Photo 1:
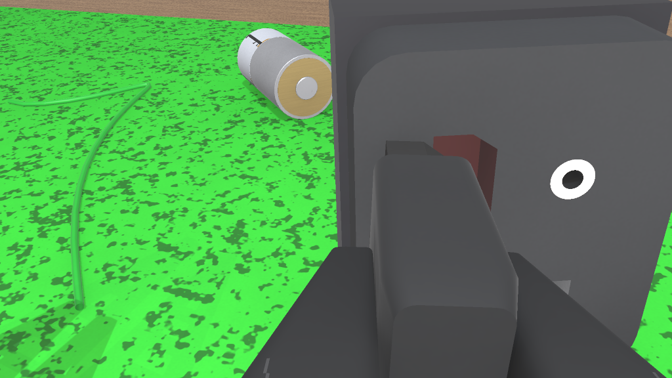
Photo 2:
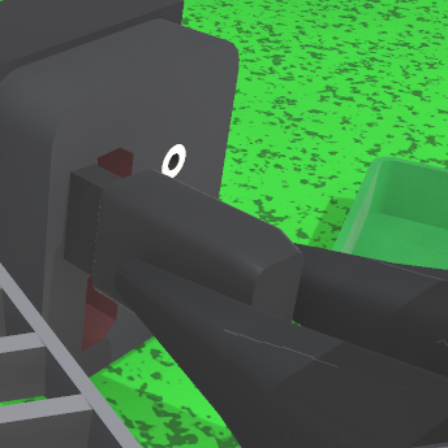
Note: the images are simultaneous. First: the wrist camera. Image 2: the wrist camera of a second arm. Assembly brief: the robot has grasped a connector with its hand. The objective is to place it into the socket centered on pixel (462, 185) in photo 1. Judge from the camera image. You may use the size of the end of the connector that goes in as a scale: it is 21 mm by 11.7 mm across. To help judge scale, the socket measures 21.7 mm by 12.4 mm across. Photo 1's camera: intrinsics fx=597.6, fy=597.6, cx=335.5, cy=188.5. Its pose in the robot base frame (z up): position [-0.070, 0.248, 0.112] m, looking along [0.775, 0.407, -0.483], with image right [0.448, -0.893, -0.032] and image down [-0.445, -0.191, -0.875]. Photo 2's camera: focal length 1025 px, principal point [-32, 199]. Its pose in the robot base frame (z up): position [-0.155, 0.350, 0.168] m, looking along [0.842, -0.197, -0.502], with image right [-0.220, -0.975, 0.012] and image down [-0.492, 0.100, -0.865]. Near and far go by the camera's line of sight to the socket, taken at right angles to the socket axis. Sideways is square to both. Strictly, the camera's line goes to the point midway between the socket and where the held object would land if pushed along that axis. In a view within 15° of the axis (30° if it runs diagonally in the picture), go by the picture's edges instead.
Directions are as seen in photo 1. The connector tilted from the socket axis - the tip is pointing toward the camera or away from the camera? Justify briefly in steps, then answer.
Tip at [412, 191]
30 mm back along its center line: [429, 282]
If it were straight, that would be at [445, 287]
The difference has a component of 10.4 px toward the camera
At about 5.26 px/mm, that's 10.4 / 5.26 = 2.0 mm
Its back end leans asin(2.0 / 30) = 4° that way, so its tip points away from the camera
Answer: Away

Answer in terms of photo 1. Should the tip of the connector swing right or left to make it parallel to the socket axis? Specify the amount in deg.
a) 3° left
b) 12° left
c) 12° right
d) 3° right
a

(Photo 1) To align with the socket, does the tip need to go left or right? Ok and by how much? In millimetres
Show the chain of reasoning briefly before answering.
Tip at [412, 191], socket at [462, 185]
Gap along the axis ≈ 1.0 mm
Pushed straight in, it lands at [412, 188]
Its miss has a component of 47.7 px left
Scale that way ≈ 5.17 px/mm
Offset = 47.7 / 5.17 = 9.2 mm
Answer: Right, 9.2 mm

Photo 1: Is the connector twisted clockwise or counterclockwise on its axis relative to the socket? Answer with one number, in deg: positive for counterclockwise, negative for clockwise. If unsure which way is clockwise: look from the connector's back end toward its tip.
-3
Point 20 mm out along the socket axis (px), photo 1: [491, 242]
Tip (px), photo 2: [86, 208]
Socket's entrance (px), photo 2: [112, 192]
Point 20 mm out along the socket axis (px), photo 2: [185, 227]
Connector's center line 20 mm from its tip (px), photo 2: [154, 245]
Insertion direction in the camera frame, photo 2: [-0.67, -0.38, 0.63]
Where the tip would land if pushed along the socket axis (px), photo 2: [82, 207]
